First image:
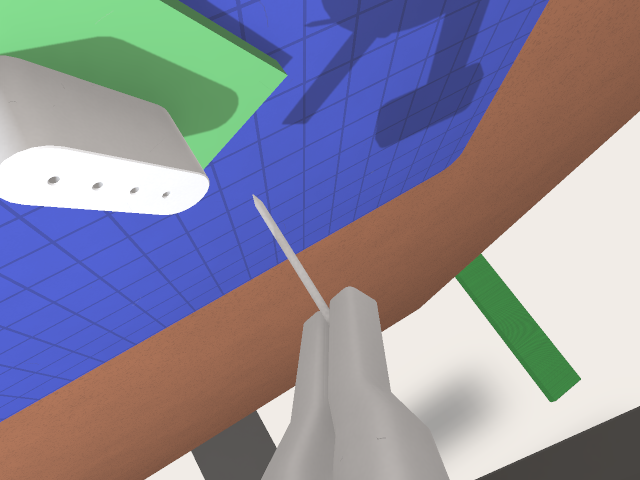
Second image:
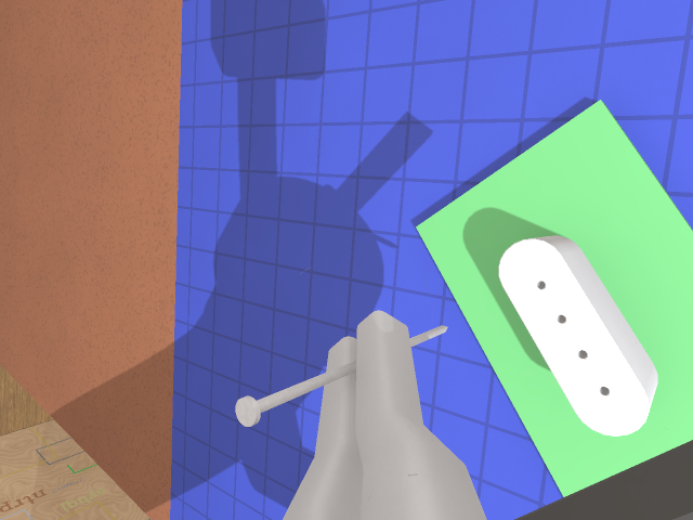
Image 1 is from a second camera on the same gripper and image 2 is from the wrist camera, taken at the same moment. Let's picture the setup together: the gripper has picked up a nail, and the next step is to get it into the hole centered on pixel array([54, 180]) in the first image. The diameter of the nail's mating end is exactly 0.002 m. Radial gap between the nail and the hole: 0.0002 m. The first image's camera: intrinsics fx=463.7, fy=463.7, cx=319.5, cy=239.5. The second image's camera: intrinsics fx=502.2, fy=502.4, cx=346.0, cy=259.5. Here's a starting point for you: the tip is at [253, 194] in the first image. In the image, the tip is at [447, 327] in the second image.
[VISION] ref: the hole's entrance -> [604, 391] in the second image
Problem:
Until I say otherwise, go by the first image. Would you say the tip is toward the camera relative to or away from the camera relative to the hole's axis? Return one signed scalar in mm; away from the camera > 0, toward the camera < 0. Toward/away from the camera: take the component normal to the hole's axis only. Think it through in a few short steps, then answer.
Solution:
The first image: tip at [253, 194], hole at [54, 180]
The second image: tip at [447, 327], hole at [604, 391]
Let g be the gap along the axis, d the offset away from the first image's camera, and s the offset to the right in the first image
s ≈ 38.0 mm
In the first image it looks 17.7 mm out along the axis: 0.79 g + 0.6 d - 0.12 s = 17.7
In the second image it looks 6.1 mm out along the axis: 0.33 g - 0.9 d + 0.29 s = 6.1
Solving: g = 18.8 mm, d = 12.4 mm
Answer: 12.4
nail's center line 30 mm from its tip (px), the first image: [314, 293]
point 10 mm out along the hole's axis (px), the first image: [71, 215]
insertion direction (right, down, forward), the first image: [-0.53, -0.79, 0.31]
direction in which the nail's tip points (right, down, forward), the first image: [-0.52, -0.80, 0.30]
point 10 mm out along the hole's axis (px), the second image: [597, 402]
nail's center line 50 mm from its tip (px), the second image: [341, 371]
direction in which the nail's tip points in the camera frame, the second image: [0.57, -0.06, 0.82]
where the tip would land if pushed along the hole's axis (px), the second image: [473, 315]
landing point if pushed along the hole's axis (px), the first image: [218, 140]
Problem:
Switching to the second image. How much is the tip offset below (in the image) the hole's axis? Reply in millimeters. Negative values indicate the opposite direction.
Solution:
-16.0
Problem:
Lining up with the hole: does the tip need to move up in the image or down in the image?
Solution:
down
